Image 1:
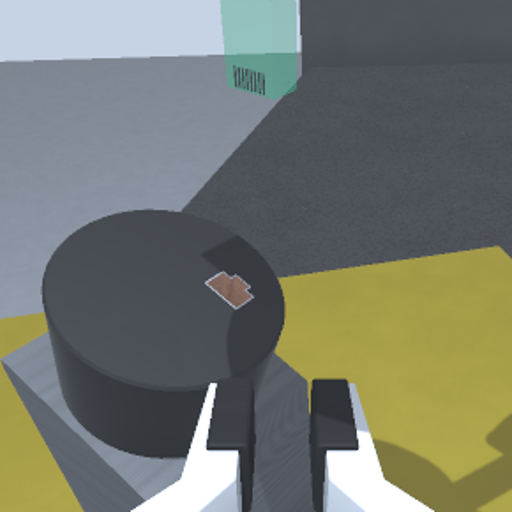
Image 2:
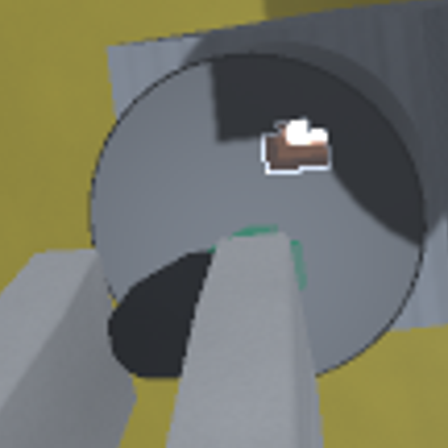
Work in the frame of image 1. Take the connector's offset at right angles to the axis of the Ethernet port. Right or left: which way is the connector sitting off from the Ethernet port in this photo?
left

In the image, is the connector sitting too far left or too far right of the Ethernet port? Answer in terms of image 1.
Left

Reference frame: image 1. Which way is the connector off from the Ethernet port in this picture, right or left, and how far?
Left, 1.9 mm

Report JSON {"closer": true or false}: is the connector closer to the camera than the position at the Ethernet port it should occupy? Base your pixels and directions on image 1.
{"closer": true}

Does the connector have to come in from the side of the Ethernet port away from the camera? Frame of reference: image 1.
No

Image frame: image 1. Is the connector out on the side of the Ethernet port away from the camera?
No

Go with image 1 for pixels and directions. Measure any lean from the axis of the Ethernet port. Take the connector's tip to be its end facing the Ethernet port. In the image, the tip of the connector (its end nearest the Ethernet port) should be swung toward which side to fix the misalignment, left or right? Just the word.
left

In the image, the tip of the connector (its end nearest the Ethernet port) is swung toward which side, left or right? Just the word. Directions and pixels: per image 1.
right

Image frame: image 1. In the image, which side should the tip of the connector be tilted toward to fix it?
Left

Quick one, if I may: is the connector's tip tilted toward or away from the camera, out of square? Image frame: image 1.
Toward

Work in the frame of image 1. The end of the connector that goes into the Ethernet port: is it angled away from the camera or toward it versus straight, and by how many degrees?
Toward the camera, 9°

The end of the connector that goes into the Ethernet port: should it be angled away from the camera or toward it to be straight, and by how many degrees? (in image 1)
Away from the camera, 9°
